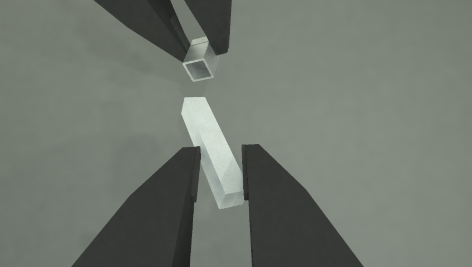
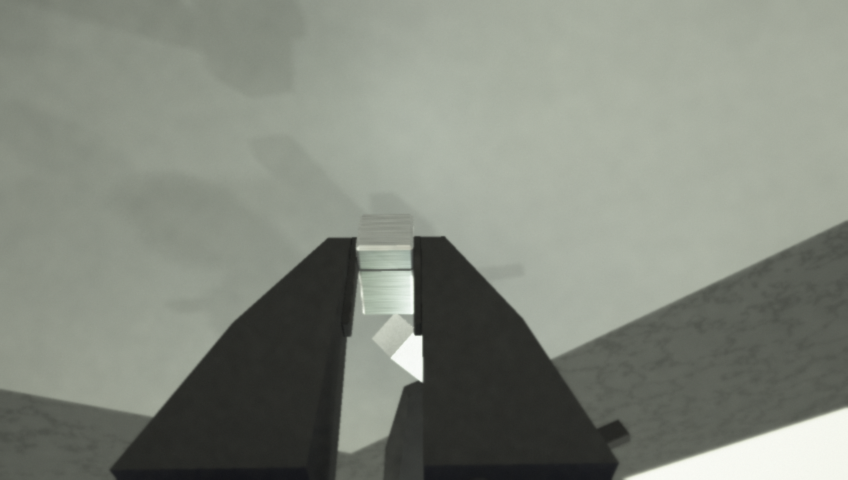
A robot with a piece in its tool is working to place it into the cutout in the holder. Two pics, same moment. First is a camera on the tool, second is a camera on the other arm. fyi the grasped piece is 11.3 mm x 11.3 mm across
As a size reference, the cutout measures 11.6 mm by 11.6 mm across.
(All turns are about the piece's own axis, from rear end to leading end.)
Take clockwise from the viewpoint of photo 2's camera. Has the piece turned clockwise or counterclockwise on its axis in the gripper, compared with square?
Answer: counterclockwise
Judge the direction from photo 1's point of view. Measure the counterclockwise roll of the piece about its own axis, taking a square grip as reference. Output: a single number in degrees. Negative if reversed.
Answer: -19
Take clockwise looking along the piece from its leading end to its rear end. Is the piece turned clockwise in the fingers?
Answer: no
